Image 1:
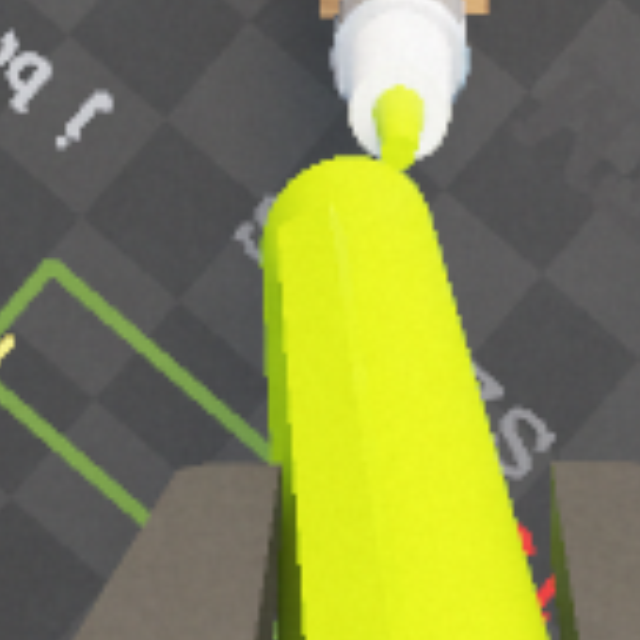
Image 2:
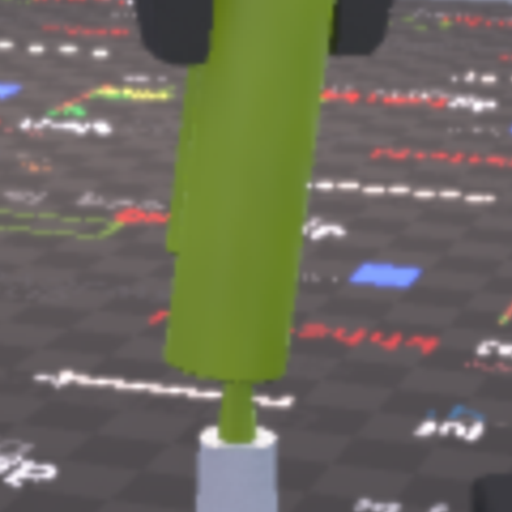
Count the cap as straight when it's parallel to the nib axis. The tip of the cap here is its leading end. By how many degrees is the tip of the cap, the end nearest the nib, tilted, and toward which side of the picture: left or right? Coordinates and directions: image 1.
7° to the left
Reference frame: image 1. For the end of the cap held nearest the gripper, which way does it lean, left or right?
right
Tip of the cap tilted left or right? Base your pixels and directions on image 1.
Left
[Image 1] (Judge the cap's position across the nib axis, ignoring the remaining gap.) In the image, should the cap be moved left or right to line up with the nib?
Right
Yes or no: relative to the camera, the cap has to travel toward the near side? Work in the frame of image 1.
Yes
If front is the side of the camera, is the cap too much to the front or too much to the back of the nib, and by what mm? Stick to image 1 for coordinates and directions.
Too much to the back, 6.3 mm.
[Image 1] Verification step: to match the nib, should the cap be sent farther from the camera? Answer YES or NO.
NO
